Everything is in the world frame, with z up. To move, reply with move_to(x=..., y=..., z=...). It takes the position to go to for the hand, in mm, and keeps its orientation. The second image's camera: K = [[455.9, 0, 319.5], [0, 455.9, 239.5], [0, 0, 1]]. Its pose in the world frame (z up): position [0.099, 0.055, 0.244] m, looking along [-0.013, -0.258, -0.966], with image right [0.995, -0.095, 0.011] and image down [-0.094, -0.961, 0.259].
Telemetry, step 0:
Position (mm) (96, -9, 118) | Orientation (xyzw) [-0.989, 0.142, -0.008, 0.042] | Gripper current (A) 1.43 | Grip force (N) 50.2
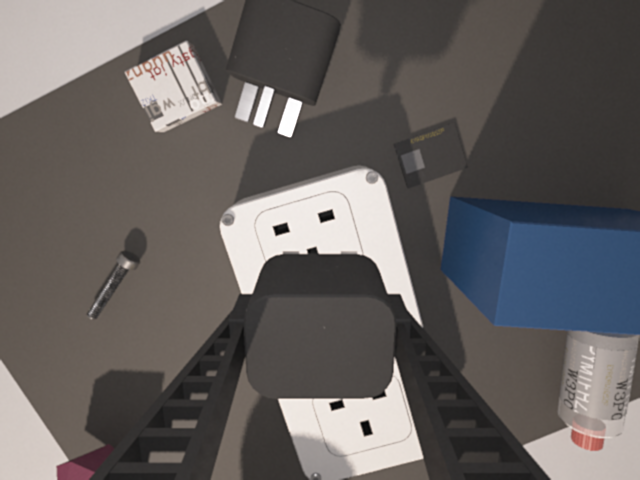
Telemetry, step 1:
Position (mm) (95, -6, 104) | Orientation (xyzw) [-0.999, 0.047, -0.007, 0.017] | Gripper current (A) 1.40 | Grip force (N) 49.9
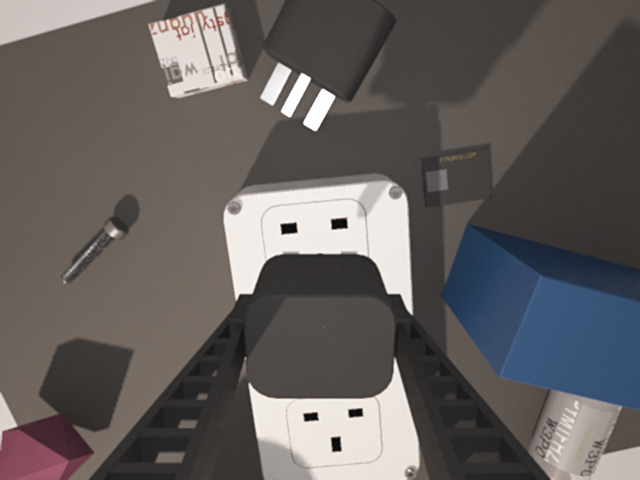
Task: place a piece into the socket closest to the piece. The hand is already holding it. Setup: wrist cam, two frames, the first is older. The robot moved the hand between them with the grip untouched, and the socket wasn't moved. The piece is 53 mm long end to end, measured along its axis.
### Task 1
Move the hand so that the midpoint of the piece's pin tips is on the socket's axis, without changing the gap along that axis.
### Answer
move_to(x=94, y=0, z=104)
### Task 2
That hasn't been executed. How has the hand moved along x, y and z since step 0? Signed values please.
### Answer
(-1, 3, -14)
